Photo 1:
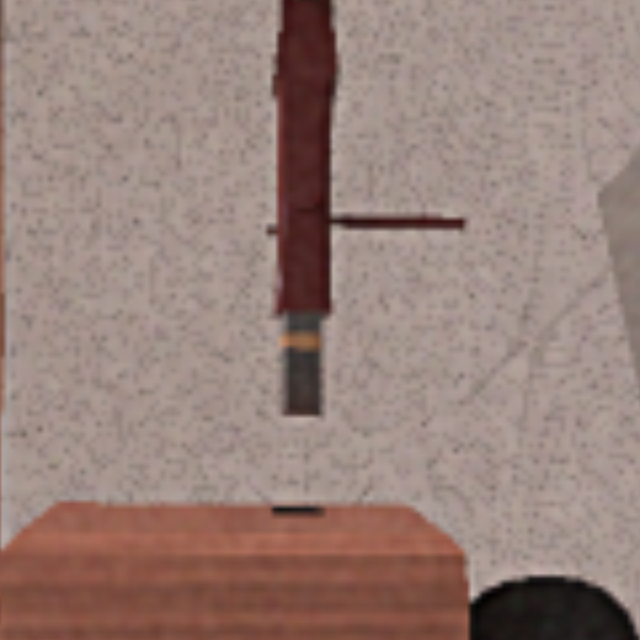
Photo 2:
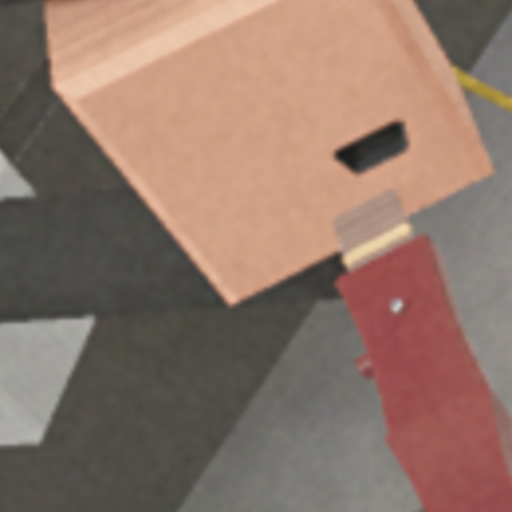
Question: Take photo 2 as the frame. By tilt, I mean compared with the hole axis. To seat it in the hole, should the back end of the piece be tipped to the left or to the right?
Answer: left
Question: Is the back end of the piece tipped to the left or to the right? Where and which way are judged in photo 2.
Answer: right
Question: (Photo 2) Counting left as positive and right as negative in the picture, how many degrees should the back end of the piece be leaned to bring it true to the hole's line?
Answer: 2°
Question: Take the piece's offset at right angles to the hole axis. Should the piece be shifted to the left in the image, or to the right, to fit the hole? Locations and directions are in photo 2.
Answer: It should be shifted to the right.
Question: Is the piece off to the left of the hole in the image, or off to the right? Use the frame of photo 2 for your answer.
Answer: It's off to the left.
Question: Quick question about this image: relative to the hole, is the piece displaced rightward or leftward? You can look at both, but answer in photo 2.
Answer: It's displaced leftward.
